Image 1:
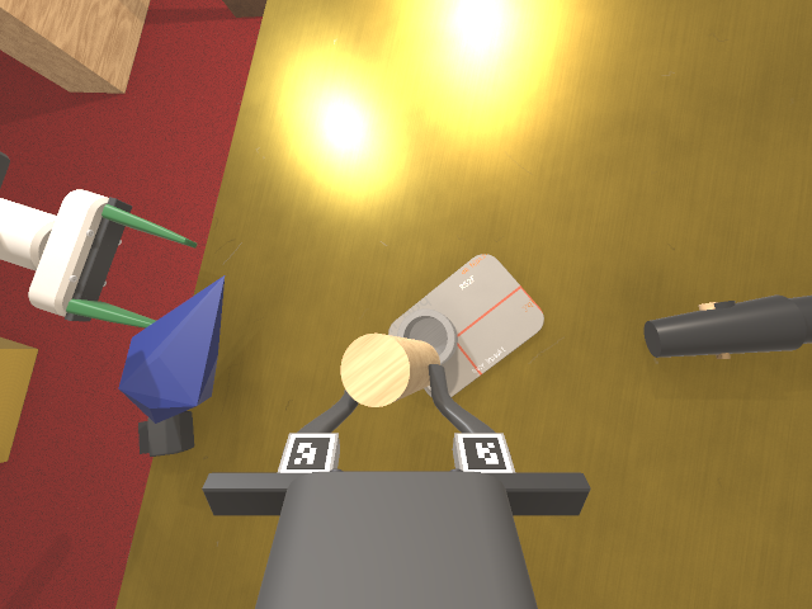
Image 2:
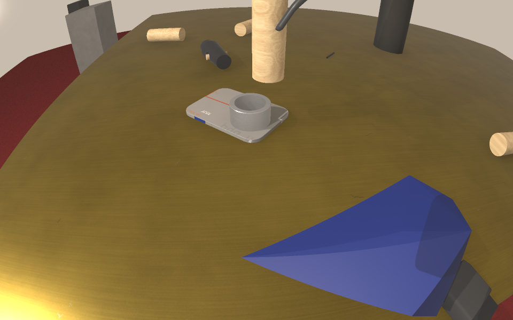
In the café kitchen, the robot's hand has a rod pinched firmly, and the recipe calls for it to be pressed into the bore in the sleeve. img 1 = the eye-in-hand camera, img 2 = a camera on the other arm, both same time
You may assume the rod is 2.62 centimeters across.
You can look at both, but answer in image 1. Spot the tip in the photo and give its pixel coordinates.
(416, 364)
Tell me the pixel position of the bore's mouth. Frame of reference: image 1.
(425, 338)
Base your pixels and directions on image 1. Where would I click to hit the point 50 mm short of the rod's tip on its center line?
(391, 367)
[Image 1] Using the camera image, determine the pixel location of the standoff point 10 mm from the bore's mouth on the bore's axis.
(422, 337)
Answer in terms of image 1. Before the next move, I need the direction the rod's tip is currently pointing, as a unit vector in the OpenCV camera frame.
[0.26, 0.13, 0.96]
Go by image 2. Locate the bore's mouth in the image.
(250, 102)
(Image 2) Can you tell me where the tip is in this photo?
(268, 76)
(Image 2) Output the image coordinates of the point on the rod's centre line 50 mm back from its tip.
(269, 17)
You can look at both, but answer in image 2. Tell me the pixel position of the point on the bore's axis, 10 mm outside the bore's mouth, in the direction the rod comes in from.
(250, 92)
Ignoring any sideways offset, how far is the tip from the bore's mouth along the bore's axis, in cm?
2.3 cm
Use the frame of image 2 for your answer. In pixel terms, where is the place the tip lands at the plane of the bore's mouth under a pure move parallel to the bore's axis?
(267, 100)
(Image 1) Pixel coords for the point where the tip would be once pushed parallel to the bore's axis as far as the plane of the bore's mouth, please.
(424, 363)
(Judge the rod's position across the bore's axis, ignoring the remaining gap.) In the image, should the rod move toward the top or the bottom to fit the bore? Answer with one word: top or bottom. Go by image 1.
top
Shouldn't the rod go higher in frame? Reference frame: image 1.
Yes
